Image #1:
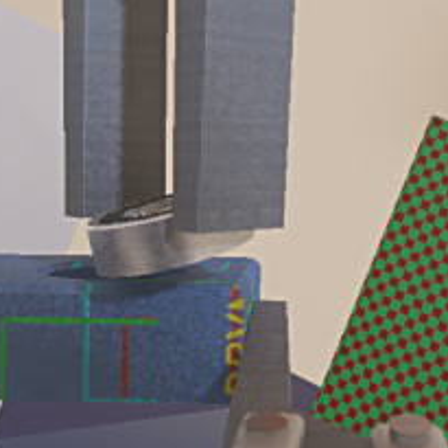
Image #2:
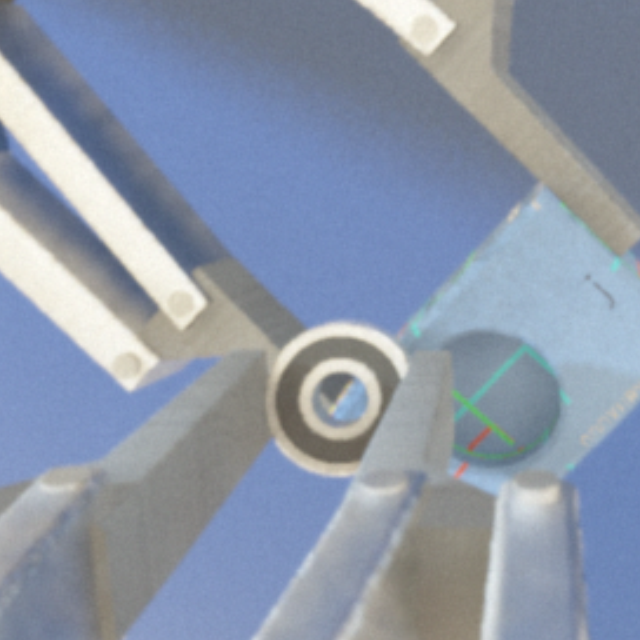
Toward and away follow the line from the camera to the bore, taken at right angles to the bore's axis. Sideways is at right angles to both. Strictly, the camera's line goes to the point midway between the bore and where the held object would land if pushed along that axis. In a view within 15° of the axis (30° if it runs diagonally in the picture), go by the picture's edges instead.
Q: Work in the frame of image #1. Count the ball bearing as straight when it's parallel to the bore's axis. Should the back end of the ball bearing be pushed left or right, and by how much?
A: Right, 14°
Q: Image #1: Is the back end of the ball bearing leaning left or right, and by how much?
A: Left, 14°
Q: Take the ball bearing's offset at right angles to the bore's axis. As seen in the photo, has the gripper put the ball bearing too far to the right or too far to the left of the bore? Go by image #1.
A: It has put it too far to the right.
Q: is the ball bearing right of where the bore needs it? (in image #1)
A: yes
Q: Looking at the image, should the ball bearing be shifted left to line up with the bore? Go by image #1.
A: Yes
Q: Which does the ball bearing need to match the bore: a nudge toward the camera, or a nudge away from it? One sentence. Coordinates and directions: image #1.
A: It needs a nudge away from the camera.
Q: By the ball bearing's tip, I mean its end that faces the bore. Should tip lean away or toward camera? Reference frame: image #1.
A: toward
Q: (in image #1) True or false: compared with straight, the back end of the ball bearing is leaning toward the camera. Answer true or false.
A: true
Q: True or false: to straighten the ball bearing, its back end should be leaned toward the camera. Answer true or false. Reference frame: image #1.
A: false
